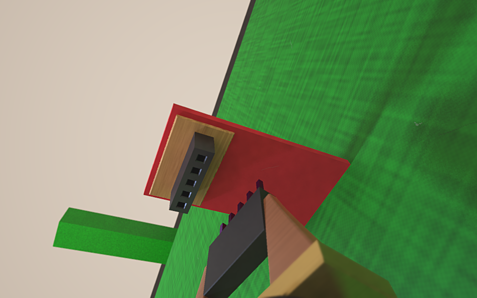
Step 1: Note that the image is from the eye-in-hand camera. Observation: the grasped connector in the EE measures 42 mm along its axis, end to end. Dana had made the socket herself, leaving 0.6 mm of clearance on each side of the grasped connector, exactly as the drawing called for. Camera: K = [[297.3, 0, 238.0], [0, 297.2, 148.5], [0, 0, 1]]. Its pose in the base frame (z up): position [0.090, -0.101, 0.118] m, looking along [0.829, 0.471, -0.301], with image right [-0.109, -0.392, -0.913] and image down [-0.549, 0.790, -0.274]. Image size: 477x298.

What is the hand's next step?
Tilt the grasped connector's tail end 6° right and 8° to the far side, pivoting on its leading end. Turn it 12° counterclockwise, as seen from its tail end. Shift the grasped connector 24.5 mm left and 8.6 mm to the near side. Then push it straight in.

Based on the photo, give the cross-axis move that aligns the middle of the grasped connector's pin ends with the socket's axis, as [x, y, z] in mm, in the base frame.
[0.0, 1.9, 25.9]

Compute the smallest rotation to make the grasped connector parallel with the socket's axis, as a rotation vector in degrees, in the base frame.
[0, -9, -5]

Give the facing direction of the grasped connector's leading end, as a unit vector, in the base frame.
[0.98, 0.09, -0.16]

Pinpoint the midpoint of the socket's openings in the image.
(190, 183)

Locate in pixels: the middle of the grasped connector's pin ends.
(240, 204)

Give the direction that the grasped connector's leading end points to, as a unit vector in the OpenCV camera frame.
[0.00, -0.42, 0.91]

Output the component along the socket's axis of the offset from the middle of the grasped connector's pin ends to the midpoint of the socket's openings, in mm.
9.2 mm

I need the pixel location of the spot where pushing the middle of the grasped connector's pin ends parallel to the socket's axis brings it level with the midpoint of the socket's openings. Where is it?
(238, 192)

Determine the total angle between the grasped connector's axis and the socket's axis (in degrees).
10°
